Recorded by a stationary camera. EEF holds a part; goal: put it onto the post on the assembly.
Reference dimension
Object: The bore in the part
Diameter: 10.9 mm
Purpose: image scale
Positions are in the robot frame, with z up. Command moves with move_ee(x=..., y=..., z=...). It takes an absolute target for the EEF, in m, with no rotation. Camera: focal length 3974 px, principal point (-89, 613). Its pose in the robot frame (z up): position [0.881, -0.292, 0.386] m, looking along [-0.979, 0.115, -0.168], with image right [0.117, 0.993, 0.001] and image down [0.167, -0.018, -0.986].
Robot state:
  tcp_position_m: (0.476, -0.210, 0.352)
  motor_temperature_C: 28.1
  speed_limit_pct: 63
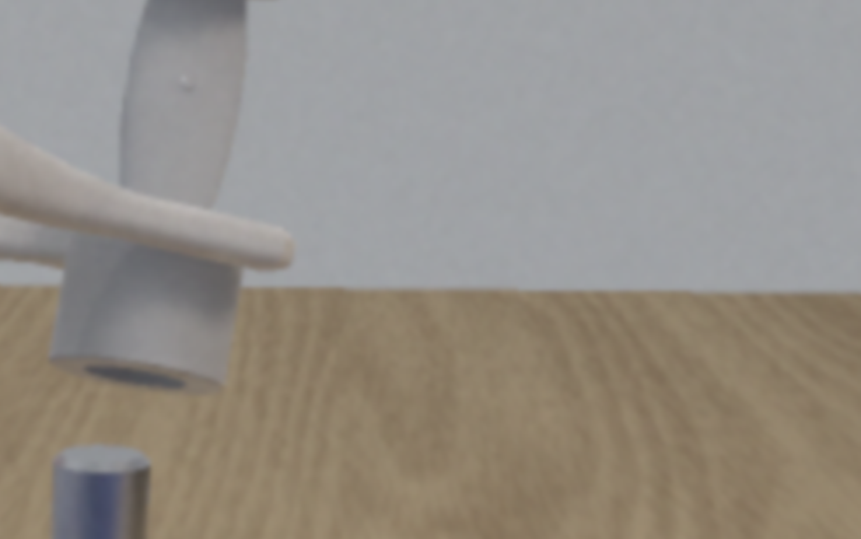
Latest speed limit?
63%

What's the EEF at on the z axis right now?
0.352

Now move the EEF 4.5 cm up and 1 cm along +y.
move_ee(x=0.476, y=-0.200, z=0.397)
